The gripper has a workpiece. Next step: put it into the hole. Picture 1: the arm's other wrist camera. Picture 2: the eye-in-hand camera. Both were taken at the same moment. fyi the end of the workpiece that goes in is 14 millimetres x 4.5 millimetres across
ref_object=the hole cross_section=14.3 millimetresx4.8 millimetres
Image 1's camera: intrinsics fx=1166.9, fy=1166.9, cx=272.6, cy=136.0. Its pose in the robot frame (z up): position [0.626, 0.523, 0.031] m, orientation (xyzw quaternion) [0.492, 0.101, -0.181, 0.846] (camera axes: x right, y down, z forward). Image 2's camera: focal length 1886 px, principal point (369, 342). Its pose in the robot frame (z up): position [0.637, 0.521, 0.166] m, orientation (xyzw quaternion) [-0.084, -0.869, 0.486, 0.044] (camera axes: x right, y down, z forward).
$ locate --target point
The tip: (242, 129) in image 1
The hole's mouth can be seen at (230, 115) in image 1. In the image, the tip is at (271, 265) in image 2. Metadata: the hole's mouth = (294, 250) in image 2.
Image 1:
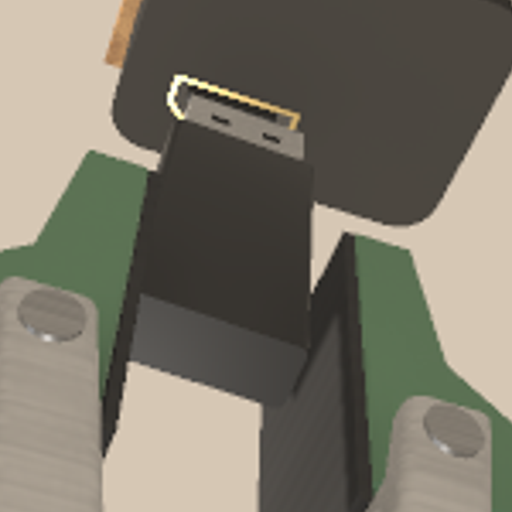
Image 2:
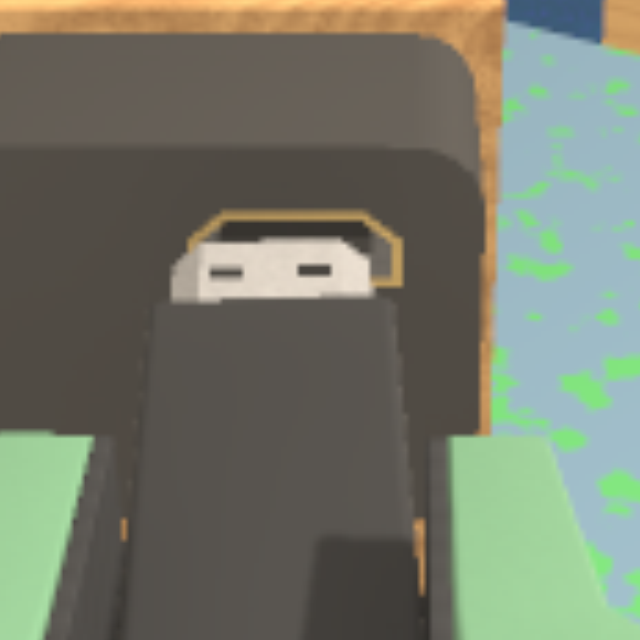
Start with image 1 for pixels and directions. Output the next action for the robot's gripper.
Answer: Tilt the workpiece's rear end 2° to the right and 5° away from the viewer, pivoting on its tip. Shift the workpiece 1.5 mm to the left. Then slide it straight in.
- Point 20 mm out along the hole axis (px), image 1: (221, 211)
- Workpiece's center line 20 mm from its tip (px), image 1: (228, 215)
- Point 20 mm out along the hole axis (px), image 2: (279, 401)
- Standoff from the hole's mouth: 2.3 mm
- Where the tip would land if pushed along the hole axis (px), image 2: (273, 250)
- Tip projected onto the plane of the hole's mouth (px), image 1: (242, 119)
